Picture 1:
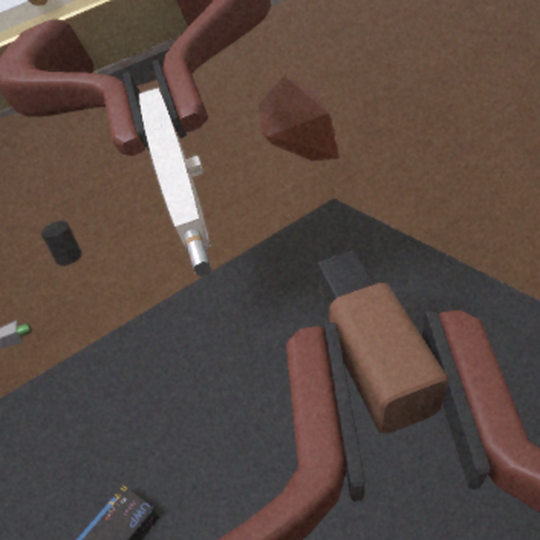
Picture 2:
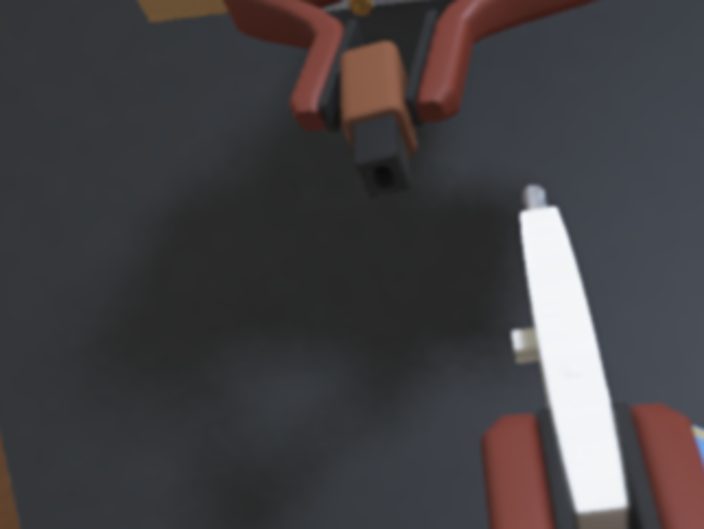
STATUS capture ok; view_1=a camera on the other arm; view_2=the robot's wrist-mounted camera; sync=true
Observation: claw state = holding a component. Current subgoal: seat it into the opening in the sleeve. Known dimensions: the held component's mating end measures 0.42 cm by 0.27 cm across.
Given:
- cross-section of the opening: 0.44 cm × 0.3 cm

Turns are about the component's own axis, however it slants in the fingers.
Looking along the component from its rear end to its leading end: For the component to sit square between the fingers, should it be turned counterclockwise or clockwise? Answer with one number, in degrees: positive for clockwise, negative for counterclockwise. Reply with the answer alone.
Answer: 5.5

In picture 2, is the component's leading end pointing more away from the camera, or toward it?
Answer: away

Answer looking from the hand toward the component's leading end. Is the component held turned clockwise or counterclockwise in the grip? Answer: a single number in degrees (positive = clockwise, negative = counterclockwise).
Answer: -5.5
